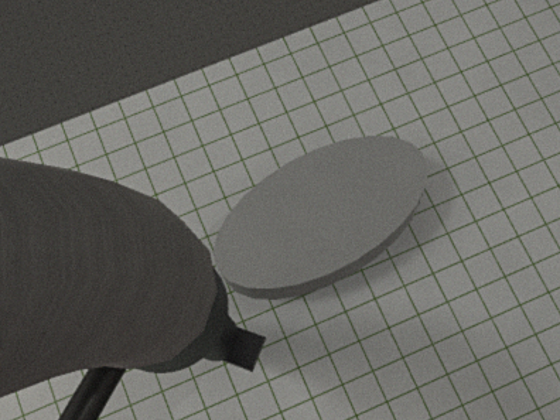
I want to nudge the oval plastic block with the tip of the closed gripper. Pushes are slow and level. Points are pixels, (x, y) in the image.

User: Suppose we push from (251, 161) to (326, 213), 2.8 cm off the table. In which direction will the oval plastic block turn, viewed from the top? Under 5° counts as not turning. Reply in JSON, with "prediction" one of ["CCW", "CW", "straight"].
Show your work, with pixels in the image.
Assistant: In the image, it goes mostly right.
The center of mass is at (322, 218). Projected to the push's height, it's at (322, 212).
The push's line passes through the center of mass.
Pushing right, through the center of mass, slides it with almost no turn.
Answer: {"prediction": "straight"}
